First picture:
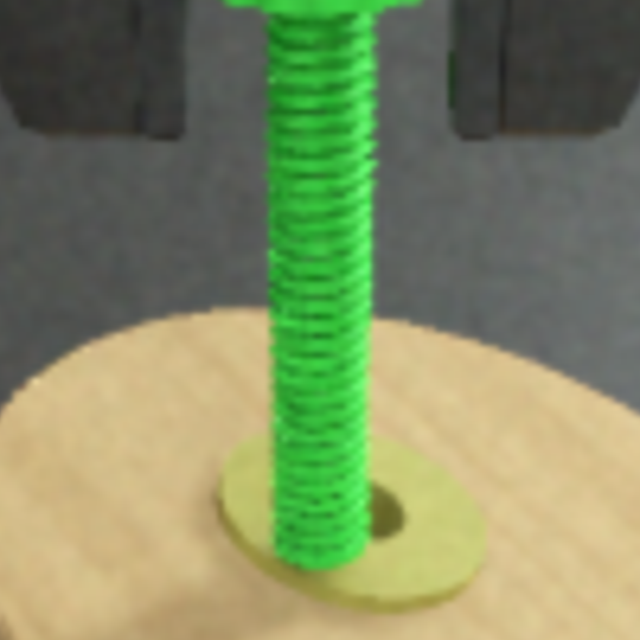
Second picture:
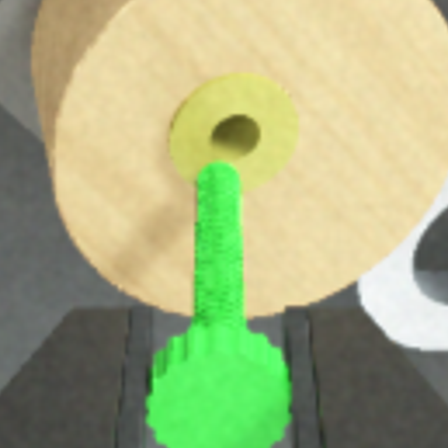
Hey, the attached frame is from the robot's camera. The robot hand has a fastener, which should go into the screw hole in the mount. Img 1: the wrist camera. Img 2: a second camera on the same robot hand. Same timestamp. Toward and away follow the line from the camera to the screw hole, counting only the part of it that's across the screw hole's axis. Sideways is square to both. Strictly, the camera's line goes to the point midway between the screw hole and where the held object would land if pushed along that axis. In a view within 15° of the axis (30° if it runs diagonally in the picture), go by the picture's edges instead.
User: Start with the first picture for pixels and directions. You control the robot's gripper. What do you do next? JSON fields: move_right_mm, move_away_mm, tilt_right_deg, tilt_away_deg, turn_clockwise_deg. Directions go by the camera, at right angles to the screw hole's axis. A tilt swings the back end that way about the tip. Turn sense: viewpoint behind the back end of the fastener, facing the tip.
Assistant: {"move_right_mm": 1.4, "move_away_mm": 6.0, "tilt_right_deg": 14, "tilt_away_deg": 2, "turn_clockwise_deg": 0}
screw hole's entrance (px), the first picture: (354, 506)
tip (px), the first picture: (319, 543)
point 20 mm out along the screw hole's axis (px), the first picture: (439, 241)
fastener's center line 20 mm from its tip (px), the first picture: (319, 257)
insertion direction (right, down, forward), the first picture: [-0.24, 0.81, 0.53]
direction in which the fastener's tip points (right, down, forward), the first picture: [0.00, 0.85, 0.53]
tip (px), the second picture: (218, 179)
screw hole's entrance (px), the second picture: (235, 137)
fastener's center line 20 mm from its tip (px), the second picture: (218, 274)
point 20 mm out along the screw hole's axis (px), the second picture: (279, 225)
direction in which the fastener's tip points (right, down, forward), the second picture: [0.00, -0.35, 0.94]
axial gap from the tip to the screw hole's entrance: 0.8 mm
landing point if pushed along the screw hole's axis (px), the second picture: (217, 176)
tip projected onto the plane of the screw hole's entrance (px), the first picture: (316, 553)
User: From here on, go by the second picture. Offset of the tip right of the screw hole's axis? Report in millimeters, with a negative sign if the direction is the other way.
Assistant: -4.4
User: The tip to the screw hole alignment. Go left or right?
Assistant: right
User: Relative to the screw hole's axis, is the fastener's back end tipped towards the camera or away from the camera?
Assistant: towards
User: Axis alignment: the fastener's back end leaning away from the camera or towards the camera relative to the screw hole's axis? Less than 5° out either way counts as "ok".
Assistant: towards
